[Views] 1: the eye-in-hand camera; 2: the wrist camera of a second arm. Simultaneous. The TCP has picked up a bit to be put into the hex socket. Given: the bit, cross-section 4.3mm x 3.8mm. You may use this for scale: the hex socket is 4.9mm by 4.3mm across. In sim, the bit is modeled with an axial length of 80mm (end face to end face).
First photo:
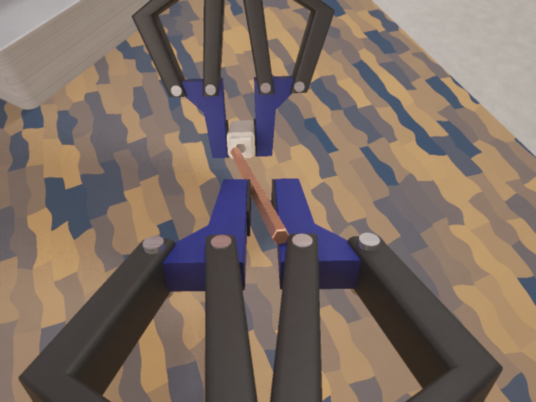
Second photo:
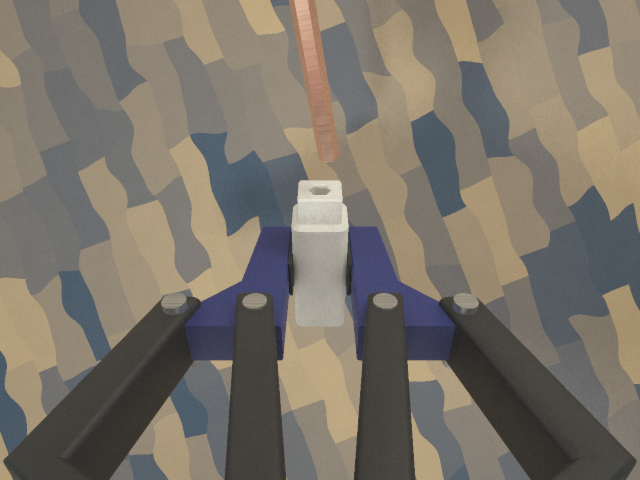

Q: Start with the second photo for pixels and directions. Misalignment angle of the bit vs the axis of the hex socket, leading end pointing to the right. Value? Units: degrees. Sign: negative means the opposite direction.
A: 10
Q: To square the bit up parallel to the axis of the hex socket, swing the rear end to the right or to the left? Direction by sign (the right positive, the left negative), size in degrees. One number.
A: 10
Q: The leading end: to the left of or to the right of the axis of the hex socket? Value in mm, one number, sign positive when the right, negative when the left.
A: 2
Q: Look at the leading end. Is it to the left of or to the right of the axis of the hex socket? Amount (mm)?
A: Right, 2 mm
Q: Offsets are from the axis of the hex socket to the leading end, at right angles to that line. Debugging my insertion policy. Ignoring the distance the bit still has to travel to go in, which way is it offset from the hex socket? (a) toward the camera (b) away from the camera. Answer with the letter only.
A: a
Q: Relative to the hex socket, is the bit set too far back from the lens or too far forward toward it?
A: Too far forward toward the lens, 1 mm.
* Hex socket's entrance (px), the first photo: (240, 148)
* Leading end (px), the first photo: (235, 151)
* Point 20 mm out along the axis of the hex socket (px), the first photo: (239, 161)
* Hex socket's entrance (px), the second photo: (319, 189)
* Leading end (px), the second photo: (329, 158)
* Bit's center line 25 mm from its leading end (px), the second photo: (306, 28)
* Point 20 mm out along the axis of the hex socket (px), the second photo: (319, 97)
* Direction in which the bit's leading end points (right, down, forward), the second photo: [0.17, 0.79, 0.59]
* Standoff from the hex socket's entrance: 8 mm
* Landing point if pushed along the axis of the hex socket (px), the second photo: (329, 191)
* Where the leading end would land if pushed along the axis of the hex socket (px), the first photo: (236, 147)
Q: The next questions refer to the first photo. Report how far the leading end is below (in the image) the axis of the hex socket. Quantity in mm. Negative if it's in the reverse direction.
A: -1
